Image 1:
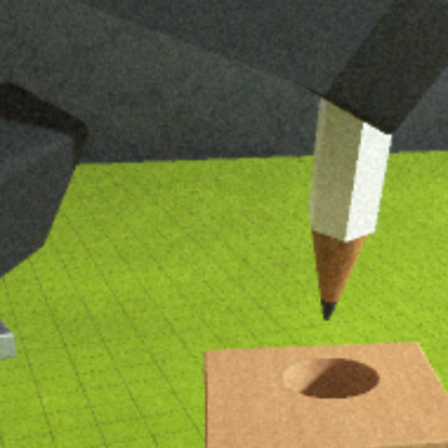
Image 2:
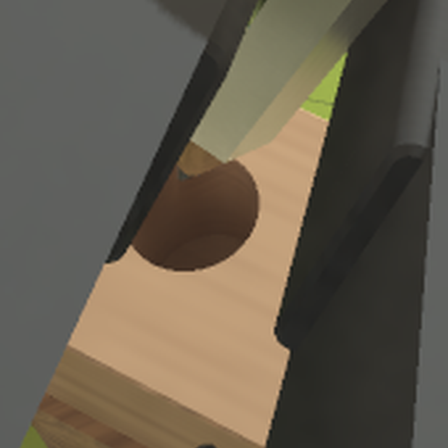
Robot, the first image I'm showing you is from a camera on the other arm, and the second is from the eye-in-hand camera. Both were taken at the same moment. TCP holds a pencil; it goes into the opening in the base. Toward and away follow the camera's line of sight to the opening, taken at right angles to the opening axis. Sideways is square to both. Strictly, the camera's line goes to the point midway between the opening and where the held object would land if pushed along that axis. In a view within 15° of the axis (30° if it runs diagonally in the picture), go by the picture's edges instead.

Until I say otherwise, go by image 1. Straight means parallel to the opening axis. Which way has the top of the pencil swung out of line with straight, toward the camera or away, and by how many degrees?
Toward the camera, 21°
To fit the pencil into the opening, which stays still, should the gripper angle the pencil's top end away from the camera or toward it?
Angle the top end 21 degrees away from the camera.
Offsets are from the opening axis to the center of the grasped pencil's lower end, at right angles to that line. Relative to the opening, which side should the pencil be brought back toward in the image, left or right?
Right
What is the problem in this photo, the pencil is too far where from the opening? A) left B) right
A
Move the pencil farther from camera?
Yes
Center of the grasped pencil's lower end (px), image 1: (326, 318)
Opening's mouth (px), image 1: (331, 377)
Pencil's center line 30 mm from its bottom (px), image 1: (349, 158)
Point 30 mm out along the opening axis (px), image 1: (334, 199)
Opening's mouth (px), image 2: (191, 208)
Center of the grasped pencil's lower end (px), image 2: (182, 176)
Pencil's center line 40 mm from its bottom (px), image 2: (287, 28)
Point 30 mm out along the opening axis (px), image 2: (158, 74)
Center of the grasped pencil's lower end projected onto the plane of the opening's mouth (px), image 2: (192, 218)
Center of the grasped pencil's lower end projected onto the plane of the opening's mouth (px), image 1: (325, 379)
